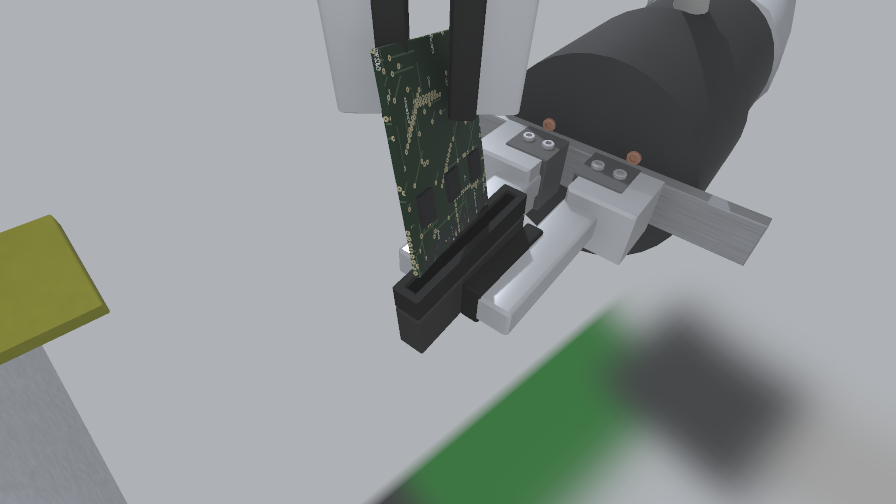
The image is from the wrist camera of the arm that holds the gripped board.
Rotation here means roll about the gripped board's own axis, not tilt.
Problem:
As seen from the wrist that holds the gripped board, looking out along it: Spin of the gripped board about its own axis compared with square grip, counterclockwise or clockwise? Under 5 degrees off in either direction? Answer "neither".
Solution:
clockwise

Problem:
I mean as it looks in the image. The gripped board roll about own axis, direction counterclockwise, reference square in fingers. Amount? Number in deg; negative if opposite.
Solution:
-26

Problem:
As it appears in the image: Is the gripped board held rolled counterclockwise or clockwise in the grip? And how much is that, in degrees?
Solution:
26 degrees clockwise

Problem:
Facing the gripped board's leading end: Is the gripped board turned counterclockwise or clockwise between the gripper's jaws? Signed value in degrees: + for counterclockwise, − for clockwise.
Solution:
+26
